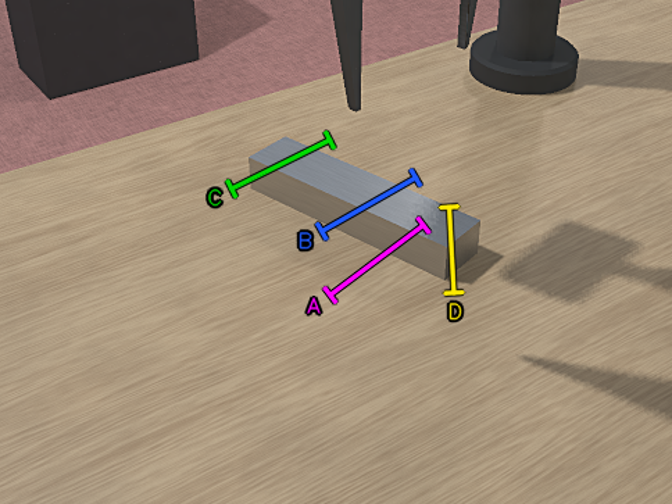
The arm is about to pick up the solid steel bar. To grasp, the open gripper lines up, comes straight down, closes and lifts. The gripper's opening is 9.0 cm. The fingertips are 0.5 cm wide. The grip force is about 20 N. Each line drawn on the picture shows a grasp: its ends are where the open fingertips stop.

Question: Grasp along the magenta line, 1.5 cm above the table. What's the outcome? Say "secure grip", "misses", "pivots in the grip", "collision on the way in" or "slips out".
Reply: collision on the way in
